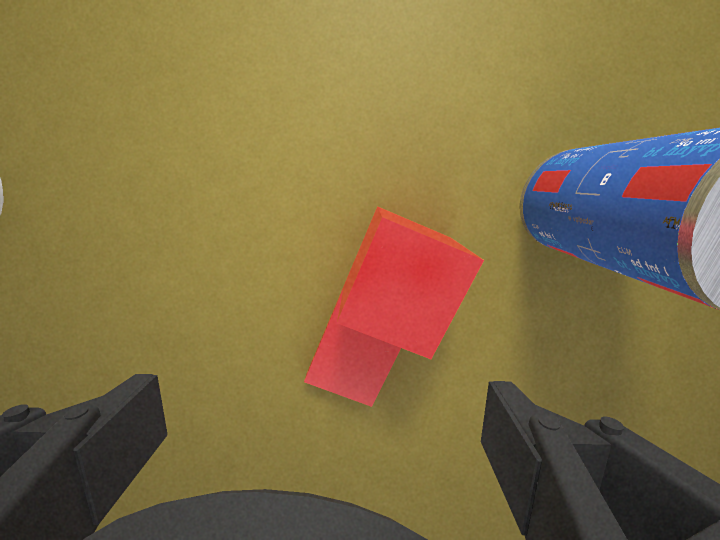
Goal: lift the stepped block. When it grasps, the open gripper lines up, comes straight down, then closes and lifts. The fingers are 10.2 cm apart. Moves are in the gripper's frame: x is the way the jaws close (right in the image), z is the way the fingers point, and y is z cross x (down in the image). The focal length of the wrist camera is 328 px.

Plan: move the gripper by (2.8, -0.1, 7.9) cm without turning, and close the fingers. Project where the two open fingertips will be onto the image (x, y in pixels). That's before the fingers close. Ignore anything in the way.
(299, 309) and (486, 313)

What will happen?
It's held firmly, and lifts cleanly.
